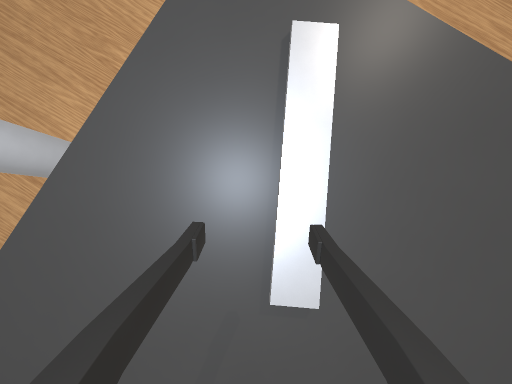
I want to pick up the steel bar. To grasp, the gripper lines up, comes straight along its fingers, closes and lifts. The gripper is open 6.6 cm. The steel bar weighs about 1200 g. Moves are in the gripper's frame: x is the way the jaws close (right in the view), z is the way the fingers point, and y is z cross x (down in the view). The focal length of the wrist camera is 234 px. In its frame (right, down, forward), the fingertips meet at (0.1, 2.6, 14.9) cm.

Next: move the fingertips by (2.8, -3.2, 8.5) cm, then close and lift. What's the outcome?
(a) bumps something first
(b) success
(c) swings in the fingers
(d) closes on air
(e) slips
a
